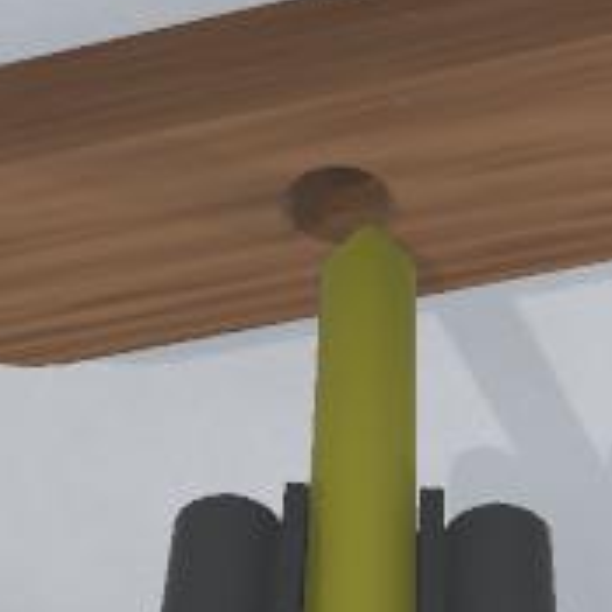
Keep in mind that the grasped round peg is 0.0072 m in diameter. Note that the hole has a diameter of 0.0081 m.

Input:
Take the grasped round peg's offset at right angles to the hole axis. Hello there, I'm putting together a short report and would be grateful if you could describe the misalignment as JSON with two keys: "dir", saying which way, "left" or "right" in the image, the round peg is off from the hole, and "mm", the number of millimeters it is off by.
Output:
{"dir": "right", "mm": 2}
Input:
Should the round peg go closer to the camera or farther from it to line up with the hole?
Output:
Closer
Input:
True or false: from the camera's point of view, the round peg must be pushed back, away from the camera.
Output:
False
